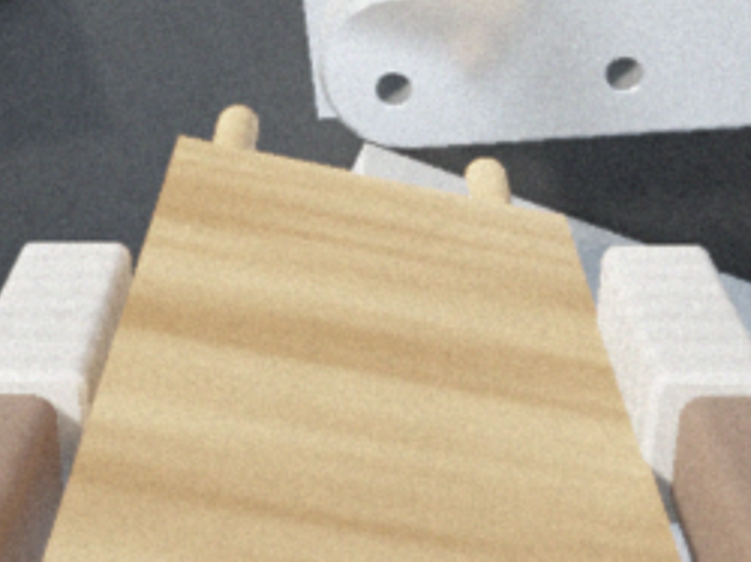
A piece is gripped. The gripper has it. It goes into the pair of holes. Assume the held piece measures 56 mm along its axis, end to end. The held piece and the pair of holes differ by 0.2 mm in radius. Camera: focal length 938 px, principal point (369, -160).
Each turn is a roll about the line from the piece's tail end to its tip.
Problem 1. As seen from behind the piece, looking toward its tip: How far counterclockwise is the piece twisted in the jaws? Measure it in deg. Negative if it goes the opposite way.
-13

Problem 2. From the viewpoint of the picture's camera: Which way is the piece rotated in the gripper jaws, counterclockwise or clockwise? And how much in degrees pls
Clockwise, 13 deg

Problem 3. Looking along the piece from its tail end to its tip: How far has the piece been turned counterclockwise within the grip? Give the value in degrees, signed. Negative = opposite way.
-13

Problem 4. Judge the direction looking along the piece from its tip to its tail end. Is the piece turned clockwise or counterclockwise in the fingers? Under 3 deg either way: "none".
Counterclockwise
